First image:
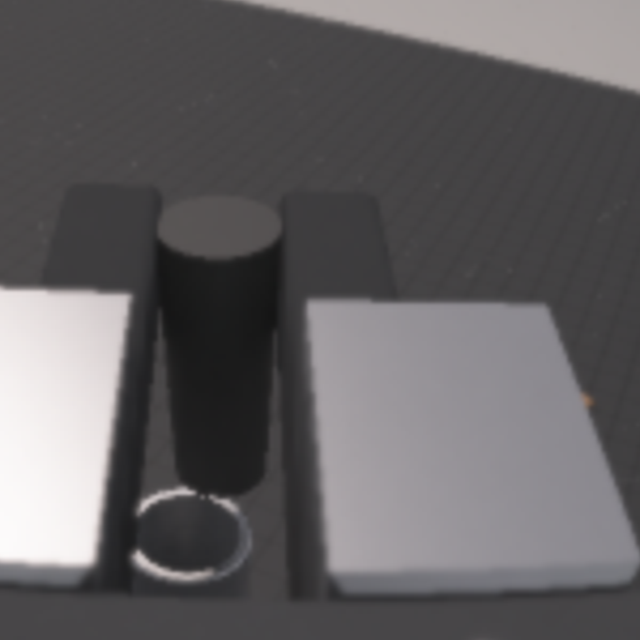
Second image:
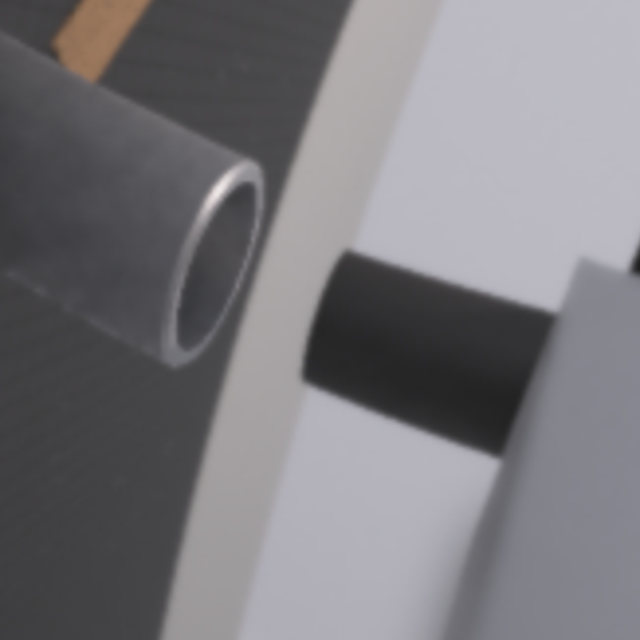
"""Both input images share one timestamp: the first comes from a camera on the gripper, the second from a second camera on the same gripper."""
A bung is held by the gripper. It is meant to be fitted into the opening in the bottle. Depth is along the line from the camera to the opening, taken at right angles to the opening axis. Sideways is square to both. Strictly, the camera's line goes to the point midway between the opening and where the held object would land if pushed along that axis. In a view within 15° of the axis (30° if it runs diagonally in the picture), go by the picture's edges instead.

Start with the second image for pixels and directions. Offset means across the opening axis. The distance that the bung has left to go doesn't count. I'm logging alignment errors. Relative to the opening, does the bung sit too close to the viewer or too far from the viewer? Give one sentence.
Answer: It sits too far from the viewer.
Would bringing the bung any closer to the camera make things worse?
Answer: No
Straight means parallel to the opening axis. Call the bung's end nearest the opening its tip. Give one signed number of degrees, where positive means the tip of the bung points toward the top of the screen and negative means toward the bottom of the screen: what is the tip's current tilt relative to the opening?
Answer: -2
